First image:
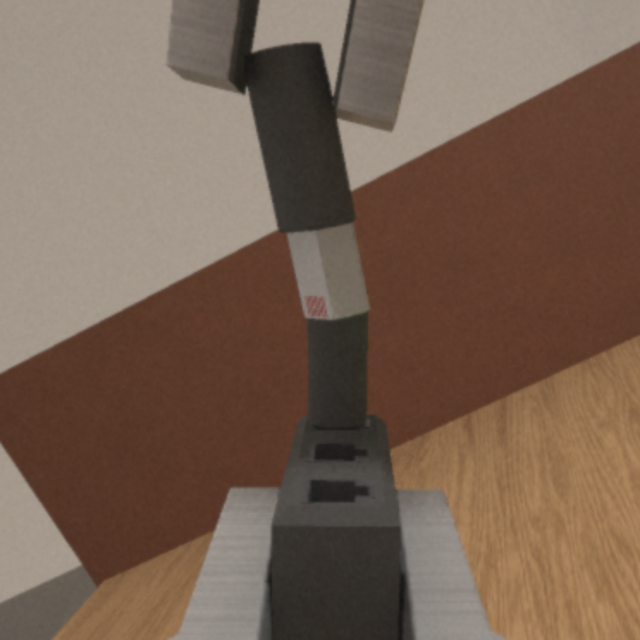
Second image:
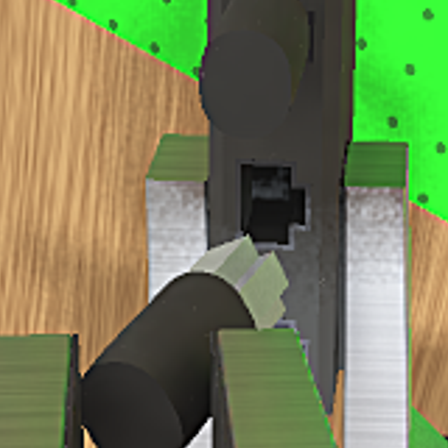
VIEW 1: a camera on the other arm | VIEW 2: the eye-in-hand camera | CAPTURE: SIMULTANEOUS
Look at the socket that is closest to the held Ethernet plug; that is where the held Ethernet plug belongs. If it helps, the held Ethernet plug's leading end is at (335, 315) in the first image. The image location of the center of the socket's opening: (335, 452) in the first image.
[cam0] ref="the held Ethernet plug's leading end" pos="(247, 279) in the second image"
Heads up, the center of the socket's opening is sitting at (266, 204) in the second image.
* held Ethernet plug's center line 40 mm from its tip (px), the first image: (285, 67)
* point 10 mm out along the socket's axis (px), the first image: (335, 398)
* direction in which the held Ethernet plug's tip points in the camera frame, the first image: [0.16, 0.93, 0.34]
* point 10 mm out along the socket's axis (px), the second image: (259, 227)
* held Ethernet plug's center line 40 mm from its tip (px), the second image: (136, 409)
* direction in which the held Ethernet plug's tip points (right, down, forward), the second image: [0.24, -0.44, 0.87]
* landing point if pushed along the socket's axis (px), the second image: (266, 217)
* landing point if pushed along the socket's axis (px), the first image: (335, 455)
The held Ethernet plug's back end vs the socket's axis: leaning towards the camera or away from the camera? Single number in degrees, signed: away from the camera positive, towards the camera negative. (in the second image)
4
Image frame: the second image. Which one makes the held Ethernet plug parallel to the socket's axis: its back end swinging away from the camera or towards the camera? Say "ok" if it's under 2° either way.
towards
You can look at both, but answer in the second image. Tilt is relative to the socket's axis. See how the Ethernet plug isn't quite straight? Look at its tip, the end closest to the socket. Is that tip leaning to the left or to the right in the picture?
Right
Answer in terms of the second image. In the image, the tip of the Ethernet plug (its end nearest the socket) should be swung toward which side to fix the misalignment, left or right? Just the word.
left
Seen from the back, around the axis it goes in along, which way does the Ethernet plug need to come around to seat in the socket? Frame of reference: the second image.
Clockwise
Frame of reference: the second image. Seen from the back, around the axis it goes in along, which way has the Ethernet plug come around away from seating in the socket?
Counterclockwise
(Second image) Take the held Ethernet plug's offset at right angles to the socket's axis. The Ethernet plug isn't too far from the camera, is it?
Yes, it is.
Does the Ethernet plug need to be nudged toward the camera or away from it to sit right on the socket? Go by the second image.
Toward it
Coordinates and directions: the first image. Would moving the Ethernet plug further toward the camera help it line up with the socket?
No
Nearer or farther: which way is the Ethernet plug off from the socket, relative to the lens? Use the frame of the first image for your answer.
Nearer
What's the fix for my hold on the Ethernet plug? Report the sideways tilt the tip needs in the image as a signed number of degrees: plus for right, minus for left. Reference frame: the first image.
-12°
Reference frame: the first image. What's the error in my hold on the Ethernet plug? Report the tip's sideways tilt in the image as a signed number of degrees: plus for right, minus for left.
12°
